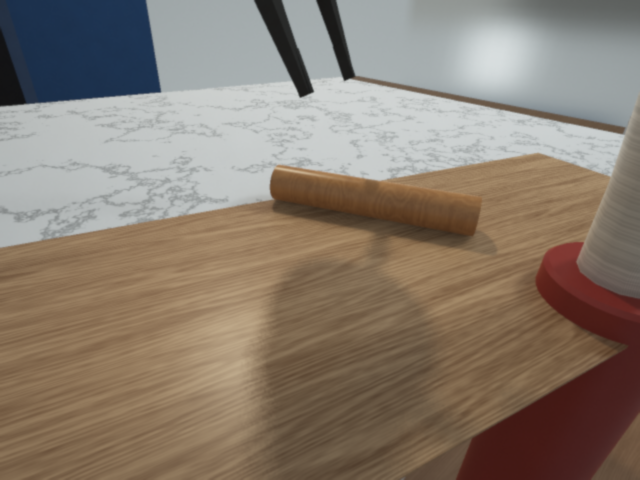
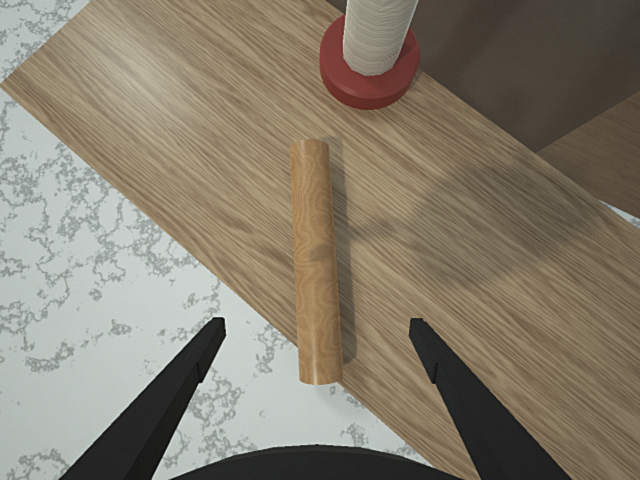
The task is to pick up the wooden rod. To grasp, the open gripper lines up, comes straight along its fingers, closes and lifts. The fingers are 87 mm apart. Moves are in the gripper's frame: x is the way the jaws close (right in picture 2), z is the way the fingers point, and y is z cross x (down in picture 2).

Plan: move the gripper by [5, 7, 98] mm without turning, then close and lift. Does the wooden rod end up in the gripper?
Yes

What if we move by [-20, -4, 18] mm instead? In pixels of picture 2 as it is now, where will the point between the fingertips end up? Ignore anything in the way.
[279, 300]

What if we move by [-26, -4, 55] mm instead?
[278, 273]

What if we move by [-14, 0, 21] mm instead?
[292, 304]

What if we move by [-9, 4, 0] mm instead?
[298, 333]

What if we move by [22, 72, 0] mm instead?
[358, 442]

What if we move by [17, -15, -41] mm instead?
[370, 357]

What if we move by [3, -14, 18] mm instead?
[324, 282]

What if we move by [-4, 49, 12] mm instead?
[310, 391]
